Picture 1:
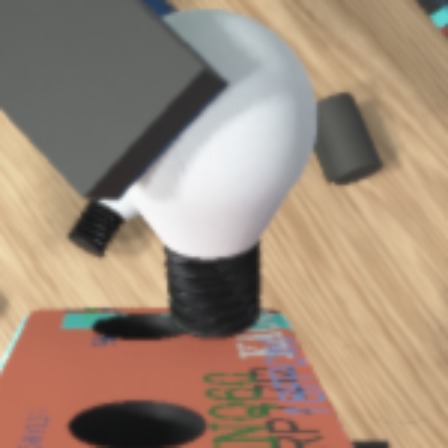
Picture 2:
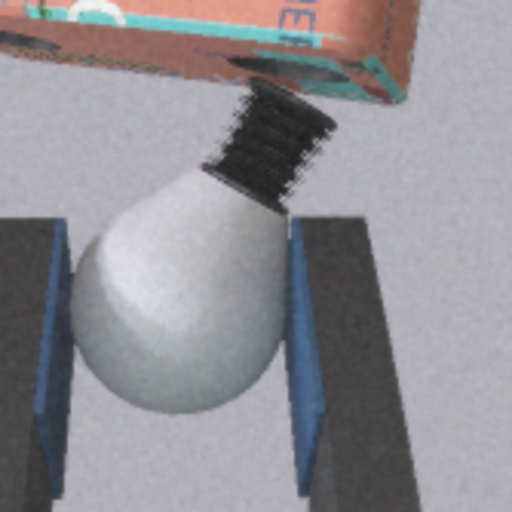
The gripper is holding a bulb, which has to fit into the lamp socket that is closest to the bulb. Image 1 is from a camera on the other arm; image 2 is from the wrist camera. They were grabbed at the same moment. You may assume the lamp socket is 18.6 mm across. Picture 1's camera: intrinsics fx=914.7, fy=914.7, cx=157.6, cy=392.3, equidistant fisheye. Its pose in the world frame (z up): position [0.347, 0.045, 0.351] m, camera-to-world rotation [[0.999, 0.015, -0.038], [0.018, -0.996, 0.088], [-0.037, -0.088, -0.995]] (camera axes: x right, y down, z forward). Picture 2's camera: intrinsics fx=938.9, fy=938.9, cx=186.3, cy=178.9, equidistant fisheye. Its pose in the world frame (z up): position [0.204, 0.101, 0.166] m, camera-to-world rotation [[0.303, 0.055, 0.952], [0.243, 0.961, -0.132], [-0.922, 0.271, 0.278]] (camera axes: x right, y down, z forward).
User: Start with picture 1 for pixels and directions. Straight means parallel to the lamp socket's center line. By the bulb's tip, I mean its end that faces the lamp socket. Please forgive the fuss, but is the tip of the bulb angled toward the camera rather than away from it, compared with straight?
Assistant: No
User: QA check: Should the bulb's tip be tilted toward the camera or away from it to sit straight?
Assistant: The tip should be tilted 20° toward the camera.
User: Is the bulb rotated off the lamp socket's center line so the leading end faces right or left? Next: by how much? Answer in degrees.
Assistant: 4 degrees right
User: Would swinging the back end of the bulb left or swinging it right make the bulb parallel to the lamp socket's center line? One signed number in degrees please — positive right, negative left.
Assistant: 4
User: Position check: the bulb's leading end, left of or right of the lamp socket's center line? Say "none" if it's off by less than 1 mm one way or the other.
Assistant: right
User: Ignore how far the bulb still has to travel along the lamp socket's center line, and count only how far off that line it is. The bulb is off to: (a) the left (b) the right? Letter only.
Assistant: b
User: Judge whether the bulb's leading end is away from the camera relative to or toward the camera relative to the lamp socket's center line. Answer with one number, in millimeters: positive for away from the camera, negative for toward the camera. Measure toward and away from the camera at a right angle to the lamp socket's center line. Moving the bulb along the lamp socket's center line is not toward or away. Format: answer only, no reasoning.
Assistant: -1.4
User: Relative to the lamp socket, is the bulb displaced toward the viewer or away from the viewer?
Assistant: Toward the viewer
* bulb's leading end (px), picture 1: (215, 314)
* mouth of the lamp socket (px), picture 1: (142, 326)
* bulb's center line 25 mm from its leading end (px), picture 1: (209, 190)
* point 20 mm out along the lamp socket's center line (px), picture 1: (141, 218)
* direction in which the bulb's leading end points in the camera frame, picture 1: [0.07, 0.77, 0.63]
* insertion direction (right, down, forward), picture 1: [0.00, 0.94, 0.34]
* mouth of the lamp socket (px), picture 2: (288, 70)
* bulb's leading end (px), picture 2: (295, 100)
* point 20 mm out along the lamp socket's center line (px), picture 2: (266, 205)
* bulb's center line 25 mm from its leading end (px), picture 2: (218, 236)
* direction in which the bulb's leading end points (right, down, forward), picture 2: [0.49, -0.87, -0.04]
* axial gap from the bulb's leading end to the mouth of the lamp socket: 2.7 mm
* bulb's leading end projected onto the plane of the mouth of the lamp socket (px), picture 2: (297, 83)
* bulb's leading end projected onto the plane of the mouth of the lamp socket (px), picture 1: (215, 328)
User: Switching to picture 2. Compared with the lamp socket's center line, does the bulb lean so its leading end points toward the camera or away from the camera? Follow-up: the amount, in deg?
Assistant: 1 degree toward
